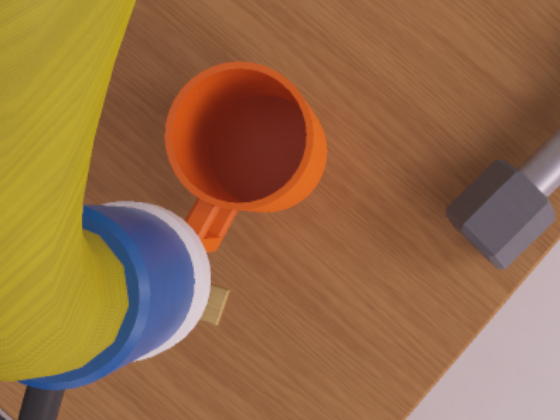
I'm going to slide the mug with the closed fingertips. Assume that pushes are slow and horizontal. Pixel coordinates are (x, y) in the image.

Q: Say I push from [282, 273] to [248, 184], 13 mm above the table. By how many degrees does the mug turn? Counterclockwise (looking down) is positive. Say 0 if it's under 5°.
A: -28
